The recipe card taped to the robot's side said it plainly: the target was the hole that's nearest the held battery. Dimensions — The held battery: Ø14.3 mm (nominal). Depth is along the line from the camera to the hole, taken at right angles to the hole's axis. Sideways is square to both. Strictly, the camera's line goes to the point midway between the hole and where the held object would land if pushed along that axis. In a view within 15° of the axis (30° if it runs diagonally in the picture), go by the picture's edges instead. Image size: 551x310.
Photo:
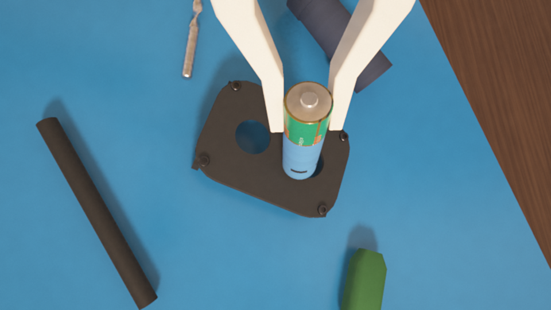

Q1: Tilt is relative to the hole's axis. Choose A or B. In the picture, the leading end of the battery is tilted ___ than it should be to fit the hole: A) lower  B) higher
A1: A
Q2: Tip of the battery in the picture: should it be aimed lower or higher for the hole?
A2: higher
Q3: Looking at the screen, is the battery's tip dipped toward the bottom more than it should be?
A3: Yes
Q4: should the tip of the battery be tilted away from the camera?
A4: no
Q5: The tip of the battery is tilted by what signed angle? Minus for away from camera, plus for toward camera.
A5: -12°
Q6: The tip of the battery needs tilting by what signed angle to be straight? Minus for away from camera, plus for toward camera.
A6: +12°
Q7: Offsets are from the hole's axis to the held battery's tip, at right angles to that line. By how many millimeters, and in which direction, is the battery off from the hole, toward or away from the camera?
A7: 5.6 mm toward the camera
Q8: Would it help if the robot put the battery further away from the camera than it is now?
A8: Yes
